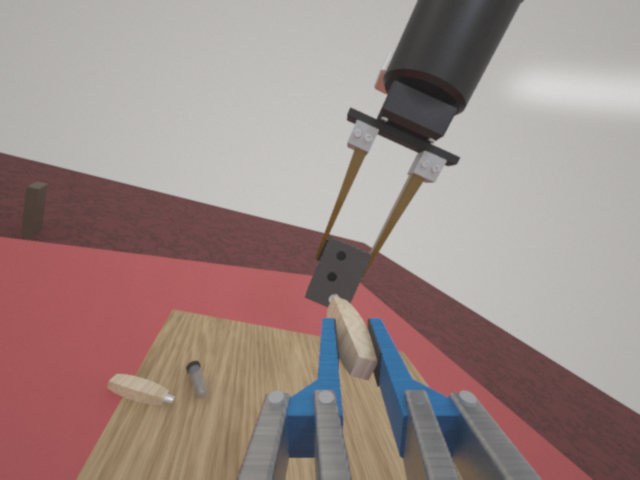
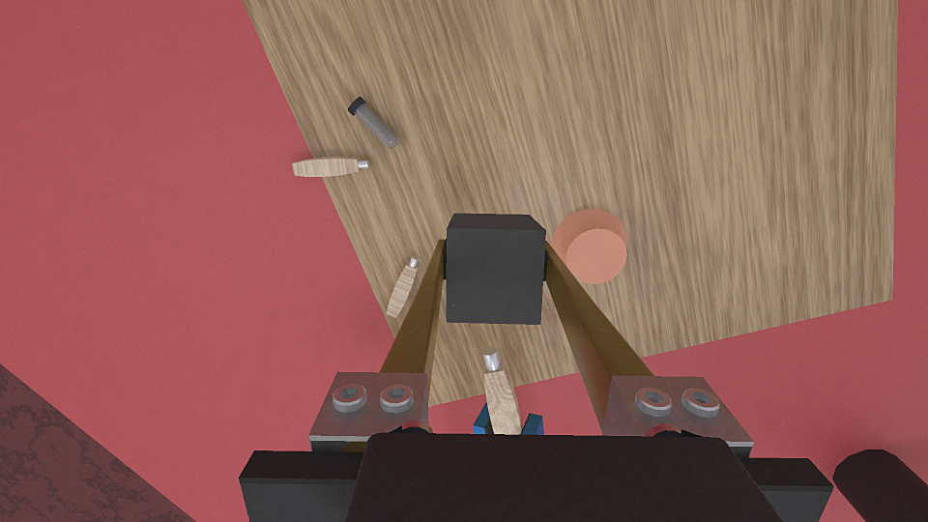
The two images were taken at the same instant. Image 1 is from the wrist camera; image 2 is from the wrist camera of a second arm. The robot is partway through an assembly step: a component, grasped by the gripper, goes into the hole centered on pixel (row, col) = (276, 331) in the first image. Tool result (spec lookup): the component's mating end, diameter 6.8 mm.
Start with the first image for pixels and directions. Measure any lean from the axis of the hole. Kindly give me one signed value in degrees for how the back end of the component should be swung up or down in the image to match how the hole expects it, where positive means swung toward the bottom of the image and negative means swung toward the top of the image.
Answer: -12°
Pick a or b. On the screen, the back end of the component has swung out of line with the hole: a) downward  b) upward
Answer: a
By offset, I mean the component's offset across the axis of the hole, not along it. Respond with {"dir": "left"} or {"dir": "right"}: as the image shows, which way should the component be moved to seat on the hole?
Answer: {"dir": "left"}
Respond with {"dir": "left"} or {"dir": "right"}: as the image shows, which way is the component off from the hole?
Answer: {"dir": "right"}
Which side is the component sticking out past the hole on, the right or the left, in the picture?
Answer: right
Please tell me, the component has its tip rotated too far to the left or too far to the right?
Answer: Too far to the left.
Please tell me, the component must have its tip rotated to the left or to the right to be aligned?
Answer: To the right.
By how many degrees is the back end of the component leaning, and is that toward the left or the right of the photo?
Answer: 10°, toward the right.
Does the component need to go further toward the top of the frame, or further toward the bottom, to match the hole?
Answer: Further toward the top
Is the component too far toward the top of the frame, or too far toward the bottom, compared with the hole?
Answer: Too far toward the bottom
